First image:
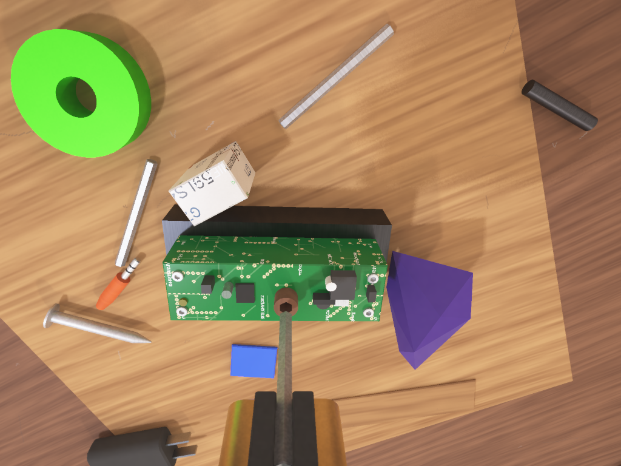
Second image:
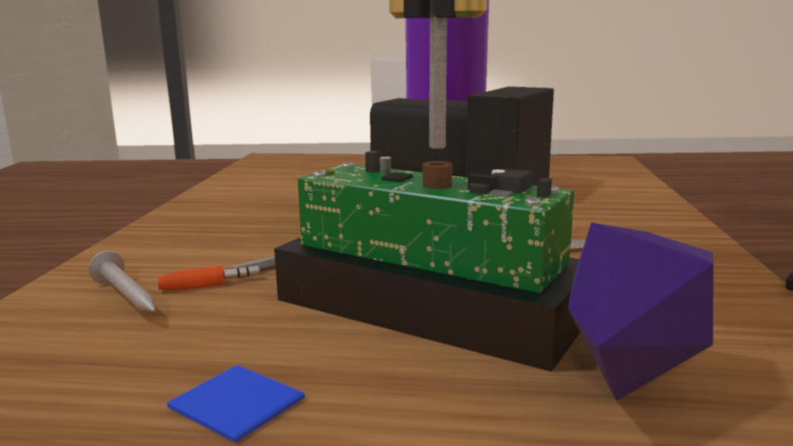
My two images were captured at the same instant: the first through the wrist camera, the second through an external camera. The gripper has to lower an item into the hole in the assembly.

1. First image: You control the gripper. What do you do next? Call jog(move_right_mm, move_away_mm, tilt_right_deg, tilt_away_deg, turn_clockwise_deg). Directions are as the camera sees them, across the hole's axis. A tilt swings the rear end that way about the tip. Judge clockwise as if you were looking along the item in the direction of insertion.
jog(0.0, 0.1, 0, 0, 0)
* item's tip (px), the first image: (285, 316)
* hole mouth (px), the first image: (285, 307)
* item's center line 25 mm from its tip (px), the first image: (284, 365)
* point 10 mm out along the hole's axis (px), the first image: (285, 324)
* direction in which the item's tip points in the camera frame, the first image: [-0.05, -0.43, 0.90]
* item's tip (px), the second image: (437, 147)
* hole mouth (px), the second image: (437, 164)
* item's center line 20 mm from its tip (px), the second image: (437, 83)
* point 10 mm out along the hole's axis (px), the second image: (437, 132)
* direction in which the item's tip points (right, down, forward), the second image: [0.01, 0.96, 0.29]
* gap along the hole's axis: 0.52 cm
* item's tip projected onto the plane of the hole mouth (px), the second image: (437, 164)
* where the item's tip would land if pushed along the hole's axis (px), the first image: (285, 307)

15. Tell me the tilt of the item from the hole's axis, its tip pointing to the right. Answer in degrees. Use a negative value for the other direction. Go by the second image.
0

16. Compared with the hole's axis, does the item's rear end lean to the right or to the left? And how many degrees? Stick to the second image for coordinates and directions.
0°
